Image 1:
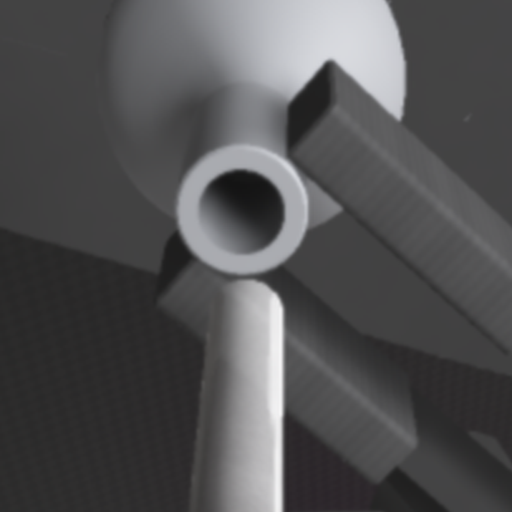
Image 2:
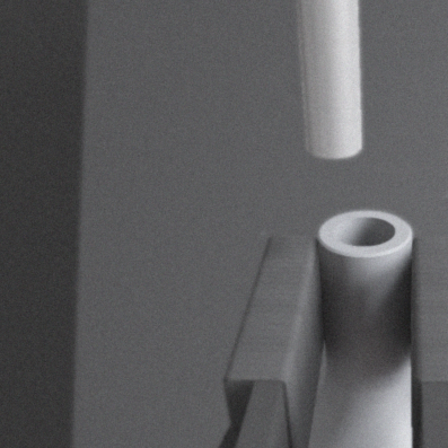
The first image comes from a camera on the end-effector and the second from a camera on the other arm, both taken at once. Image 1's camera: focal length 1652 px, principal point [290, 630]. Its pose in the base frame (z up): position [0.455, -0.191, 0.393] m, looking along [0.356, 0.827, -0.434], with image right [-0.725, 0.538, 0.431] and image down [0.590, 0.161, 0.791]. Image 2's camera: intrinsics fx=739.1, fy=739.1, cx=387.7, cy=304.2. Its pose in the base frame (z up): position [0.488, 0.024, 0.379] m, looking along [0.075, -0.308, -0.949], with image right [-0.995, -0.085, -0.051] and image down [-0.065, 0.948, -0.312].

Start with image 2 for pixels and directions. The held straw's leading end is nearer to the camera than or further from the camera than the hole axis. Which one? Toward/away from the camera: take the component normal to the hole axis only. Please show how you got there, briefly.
Image 2: tip at [333, 147], hole at [364, 231]
Image 1: tip at [246, 314], hole at [241, 212]
Let g be the gap along the axis, d the offset away from image 2's camera, and s the offset to the right in image 2
s ≈ -4.7 mm
In image 2 it looks 13.5 mm out along the axis: 0.88 g + 0.48 d + 0.01 s = 13.5
In image 1 it looks 1.4 mm across the axis (right is positive): -0.84 d + 0.54 s = 1.4
Solving: g = 18.0 mm, d = -4.7 mm
So: nearer
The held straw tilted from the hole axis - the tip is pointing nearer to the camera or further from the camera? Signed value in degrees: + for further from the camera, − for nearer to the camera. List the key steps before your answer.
Tip at [333, 147]
20 mm back along its center line: [327, 18]
If it were straight, that would be at [327, 18]
The difference has a component of 0.0 px nearer to the camera
At about 1.66 px/mm, that's 0.0 / 1.66 = 0.0 mm
Its rear end leans asin(0.0 / 20) = 0° that way
So: 0
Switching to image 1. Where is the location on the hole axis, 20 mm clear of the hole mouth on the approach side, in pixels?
[237, 267]
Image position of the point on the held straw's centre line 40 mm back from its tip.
[237, 465]
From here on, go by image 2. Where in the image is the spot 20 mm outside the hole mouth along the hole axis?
[361, 124]
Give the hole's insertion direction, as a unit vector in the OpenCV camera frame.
[0.01, 0.83, 0.56]
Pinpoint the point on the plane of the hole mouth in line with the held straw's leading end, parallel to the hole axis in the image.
[338, 245]
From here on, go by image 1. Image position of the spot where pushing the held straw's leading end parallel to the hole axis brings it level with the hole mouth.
[249, 262]
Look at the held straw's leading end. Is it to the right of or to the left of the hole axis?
right
